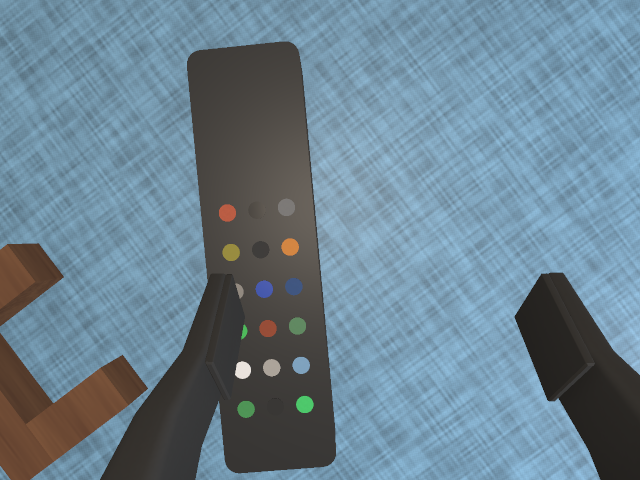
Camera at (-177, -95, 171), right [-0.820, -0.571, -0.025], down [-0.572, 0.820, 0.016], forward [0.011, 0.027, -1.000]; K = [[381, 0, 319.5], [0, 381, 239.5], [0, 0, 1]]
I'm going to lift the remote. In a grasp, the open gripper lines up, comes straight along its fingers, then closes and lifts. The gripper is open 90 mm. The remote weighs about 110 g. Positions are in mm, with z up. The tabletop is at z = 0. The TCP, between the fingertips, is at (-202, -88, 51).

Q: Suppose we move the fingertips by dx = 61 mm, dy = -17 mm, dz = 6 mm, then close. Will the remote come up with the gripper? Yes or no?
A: No

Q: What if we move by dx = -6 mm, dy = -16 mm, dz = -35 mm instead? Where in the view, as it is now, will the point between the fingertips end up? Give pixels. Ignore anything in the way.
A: (403, 257)

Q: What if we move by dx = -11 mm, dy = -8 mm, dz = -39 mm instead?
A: (400, 280)

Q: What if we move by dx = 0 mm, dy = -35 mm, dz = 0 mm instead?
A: (445, 204)
